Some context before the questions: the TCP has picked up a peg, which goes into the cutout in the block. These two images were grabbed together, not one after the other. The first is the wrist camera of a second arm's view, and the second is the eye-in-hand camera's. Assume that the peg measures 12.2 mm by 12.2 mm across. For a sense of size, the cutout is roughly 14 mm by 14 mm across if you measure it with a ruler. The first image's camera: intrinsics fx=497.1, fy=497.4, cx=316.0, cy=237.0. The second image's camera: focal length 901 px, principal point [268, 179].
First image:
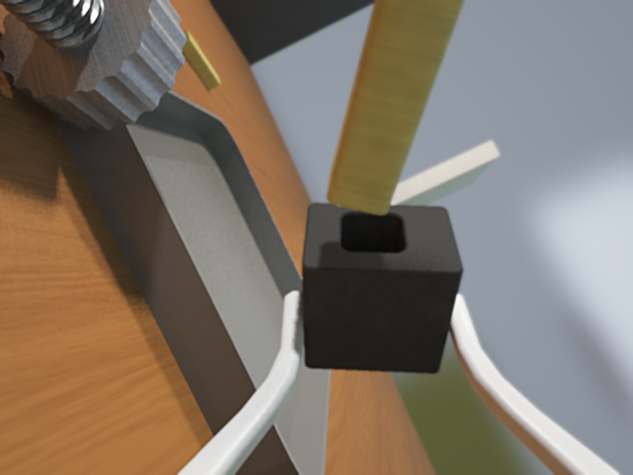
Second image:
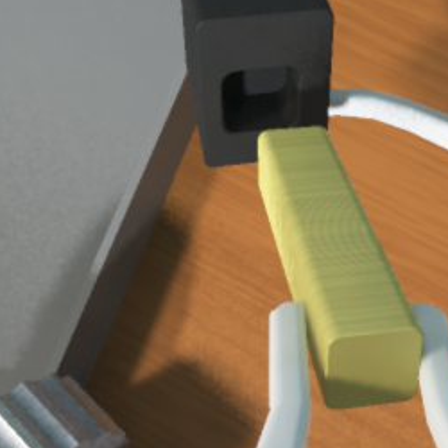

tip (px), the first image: [357, 193]
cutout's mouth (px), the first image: [372, 231]
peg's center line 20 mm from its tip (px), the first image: [386, 100]
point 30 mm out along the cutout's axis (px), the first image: [383, 101]
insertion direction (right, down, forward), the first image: [0.00, 0.79, 0.62]
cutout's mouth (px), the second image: [261, 101]
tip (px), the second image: [292, 158]
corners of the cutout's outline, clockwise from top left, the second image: [221, 74], [299, 66], [298, 127], [224, 135]
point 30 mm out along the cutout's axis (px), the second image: [293, 215]
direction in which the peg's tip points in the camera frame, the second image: [-0.16, -0.49, 0.86]
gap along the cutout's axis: 12 mm
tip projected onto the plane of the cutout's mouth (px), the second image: [280, 116]
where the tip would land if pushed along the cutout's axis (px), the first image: [354, 240]
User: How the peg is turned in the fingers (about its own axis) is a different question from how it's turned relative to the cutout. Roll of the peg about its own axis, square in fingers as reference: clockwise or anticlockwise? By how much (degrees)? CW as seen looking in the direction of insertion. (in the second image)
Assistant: 1 degree anticlockwise
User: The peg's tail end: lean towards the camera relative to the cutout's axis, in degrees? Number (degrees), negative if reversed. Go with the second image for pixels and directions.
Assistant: 12
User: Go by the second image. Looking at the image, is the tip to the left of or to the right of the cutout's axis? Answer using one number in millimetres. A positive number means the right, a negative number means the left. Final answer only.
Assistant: 3
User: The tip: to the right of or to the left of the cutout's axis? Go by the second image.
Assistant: right
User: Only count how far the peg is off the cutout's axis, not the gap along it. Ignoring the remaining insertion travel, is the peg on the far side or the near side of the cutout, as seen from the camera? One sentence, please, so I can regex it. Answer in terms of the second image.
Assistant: It is on the far side.
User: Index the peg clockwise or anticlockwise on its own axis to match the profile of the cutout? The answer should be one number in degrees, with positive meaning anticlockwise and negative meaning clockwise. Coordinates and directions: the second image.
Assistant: 2
